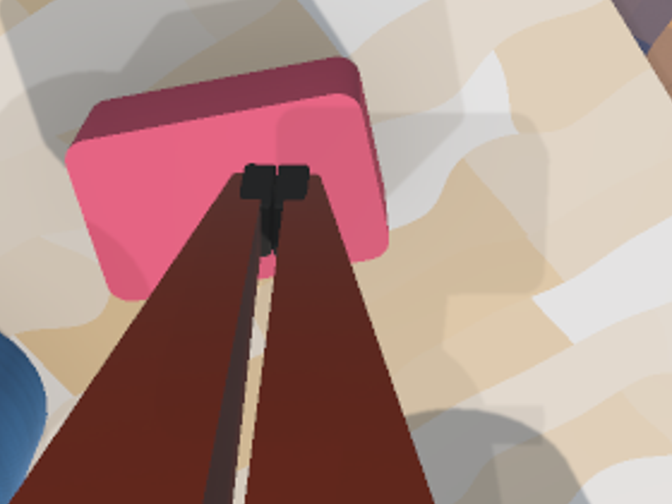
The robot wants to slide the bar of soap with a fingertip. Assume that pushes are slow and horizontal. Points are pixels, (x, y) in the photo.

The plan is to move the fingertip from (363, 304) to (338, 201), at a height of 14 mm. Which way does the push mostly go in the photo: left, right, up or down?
up

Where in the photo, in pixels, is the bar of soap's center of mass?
(235, 178)

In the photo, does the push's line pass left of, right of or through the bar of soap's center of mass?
Right of it

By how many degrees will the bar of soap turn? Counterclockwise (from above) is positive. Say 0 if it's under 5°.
18
